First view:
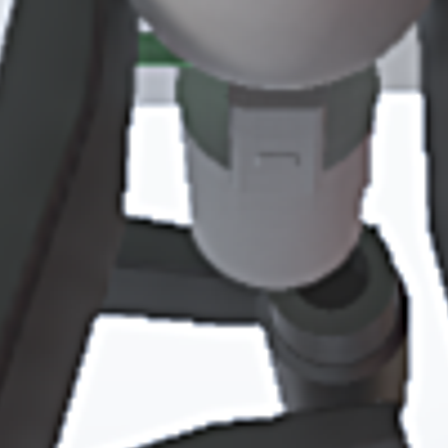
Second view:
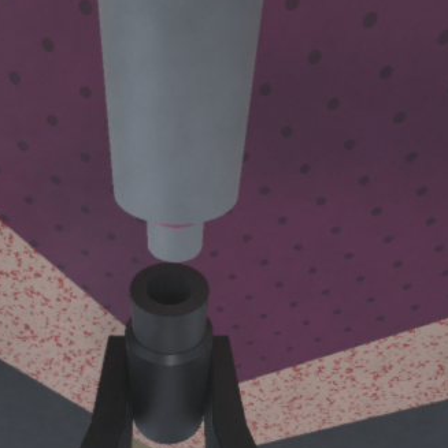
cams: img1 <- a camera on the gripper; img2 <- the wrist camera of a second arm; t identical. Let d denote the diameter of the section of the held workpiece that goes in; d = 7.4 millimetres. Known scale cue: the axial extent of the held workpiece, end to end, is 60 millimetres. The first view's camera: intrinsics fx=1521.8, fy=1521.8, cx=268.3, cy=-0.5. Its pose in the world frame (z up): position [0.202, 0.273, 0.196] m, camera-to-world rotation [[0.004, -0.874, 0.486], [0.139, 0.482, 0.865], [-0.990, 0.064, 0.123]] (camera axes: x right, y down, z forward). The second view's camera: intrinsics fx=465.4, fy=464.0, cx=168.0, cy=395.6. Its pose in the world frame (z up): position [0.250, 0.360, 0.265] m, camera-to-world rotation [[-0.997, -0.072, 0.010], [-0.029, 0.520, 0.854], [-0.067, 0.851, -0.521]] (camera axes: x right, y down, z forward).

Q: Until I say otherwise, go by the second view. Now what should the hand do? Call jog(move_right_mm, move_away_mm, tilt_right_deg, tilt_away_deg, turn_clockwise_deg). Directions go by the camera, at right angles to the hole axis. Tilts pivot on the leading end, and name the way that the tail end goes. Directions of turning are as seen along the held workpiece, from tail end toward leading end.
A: jog(-0.7, 4.7, 0, -4, 0)
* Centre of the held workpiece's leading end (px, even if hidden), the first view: [275, 238]
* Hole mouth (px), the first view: [330, 272]
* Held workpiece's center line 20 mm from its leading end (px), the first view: [277, 144]
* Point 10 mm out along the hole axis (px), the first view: [326, 234]
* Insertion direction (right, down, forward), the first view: [0.07, 0.51, 0.86]
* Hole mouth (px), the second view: [169, 288]
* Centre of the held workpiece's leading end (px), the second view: [174, 247]
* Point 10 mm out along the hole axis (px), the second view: [170, 236]
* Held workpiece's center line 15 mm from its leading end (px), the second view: [177, 130]
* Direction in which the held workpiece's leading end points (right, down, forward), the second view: [-0.01, 0.64, 0.77]
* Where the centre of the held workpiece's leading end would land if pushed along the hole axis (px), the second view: [173, 308]
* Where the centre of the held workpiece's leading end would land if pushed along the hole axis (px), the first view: [284, 282]
